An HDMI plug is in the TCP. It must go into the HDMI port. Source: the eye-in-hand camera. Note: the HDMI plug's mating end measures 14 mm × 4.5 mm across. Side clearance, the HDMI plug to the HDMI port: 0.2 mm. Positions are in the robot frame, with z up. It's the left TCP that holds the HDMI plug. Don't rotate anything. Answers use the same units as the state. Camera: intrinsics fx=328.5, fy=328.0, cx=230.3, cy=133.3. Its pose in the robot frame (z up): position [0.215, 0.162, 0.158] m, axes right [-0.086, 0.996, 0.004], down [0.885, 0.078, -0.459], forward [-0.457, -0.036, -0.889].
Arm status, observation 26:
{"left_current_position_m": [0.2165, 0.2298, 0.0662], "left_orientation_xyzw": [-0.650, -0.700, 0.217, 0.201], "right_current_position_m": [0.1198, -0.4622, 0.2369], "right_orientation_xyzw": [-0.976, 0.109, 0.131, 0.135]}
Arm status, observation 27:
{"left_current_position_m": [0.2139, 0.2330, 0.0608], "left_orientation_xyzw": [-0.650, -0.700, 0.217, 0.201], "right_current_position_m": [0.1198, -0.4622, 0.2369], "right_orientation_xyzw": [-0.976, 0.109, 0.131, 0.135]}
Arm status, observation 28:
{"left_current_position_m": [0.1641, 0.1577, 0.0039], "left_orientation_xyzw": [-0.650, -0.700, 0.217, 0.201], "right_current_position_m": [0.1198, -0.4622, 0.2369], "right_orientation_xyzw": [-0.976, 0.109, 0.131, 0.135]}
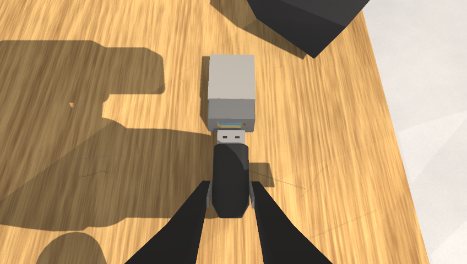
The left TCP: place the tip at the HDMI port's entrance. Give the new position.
[0.1605, 0.1574, 0.0039]
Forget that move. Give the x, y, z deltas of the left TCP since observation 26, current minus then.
[-0.0524, -0.0721, -0.0623]
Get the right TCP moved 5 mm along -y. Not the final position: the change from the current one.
[0.0000, -0.0050, 0.0000]
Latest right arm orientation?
[-0.976, 0.109, 0.131, 0.135]
